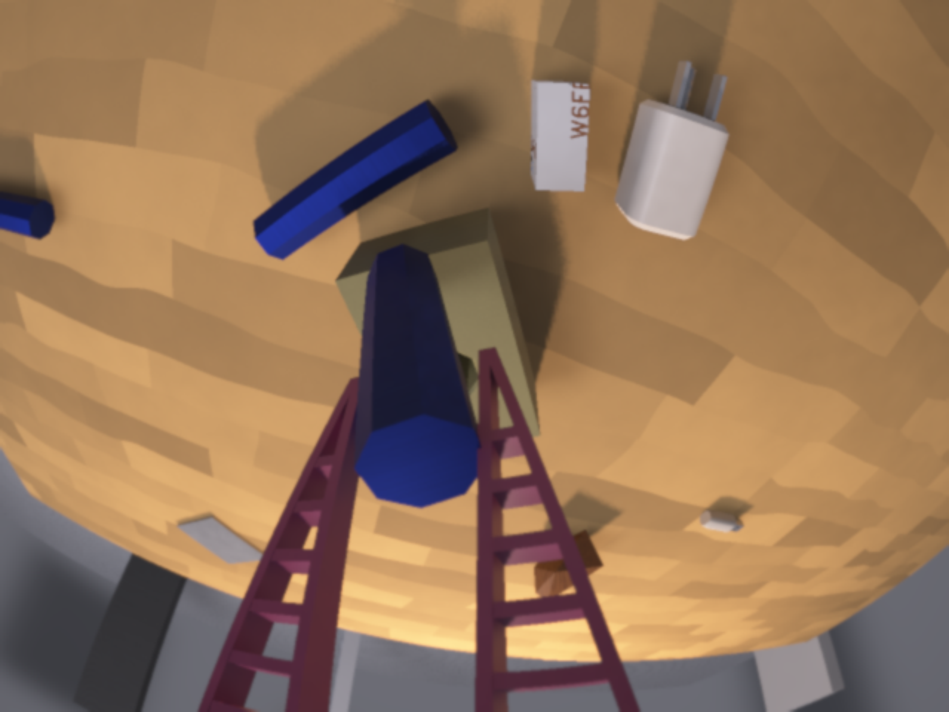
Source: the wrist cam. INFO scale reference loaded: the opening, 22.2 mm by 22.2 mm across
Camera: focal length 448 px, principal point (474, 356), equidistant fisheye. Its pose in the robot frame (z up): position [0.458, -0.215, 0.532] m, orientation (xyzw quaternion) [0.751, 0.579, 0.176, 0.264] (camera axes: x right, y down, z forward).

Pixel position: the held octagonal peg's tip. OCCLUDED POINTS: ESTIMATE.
(402, 276)

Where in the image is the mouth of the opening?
(445, 375)

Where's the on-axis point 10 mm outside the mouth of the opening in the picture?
(443, 394)

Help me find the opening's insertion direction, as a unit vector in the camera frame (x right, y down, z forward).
[0.04, -0.60, 0.80]

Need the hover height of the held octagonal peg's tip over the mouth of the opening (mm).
6.8

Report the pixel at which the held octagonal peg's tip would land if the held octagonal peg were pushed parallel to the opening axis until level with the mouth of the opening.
(406, 266)

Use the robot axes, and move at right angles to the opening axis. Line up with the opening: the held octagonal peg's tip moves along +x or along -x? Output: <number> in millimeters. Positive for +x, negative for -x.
+44.5

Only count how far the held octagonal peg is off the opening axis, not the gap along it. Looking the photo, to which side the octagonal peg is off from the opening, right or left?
Left

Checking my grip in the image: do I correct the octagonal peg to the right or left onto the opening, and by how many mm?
Right, 21.3 mm

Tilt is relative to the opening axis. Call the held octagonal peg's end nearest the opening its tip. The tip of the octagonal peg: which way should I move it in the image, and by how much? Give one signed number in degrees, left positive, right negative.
-11°

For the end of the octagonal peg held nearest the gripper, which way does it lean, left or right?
right

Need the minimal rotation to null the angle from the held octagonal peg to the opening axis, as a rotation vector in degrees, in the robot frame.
[13, 1, 0]

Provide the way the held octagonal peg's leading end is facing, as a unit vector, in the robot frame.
[0.01, -0.23, -0.97]

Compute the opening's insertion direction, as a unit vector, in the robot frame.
[0.00, 0.00, -1.00]

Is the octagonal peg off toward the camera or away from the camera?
toward the camera

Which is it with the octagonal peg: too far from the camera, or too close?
Too close to the camera, 39.1 mm.

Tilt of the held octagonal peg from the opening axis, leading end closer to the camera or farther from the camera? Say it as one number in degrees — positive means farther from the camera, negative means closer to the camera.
+7

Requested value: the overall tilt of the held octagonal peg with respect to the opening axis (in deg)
13

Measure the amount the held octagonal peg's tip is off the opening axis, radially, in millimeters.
44.5
